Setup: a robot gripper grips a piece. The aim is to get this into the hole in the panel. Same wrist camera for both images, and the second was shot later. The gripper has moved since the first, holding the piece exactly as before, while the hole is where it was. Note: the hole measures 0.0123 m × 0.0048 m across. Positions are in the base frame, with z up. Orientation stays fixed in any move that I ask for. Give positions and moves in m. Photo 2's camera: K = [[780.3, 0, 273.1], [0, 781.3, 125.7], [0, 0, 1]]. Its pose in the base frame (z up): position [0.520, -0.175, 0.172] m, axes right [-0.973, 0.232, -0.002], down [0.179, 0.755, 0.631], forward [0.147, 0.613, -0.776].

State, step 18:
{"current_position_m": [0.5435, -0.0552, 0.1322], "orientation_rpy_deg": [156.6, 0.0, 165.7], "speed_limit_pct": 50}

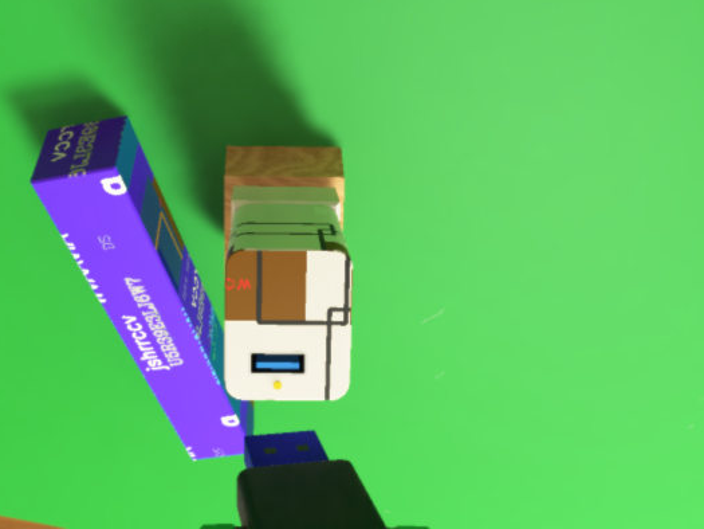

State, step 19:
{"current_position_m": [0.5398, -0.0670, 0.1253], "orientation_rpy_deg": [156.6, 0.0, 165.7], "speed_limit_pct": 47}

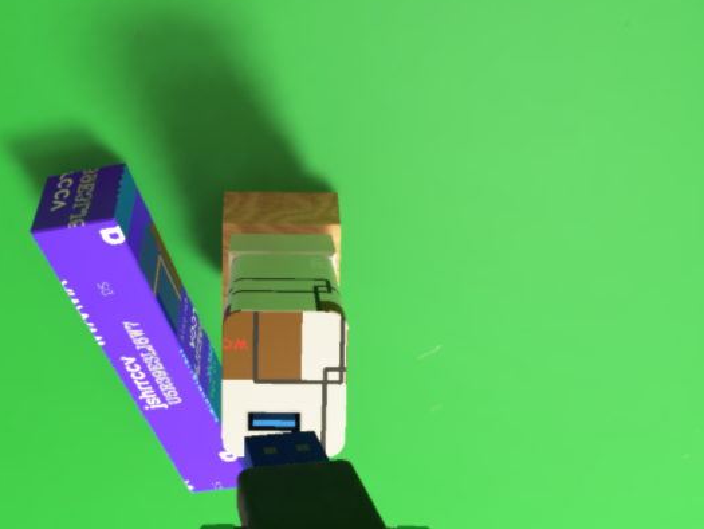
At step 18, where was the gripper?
[0.5435, -0.0552, 0.1322]
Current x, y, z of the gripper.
[0.5398, -0.0670, 0.1253]
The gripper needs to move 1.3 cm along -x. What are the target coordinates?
[0.5268, -0.0670, 0.1253]
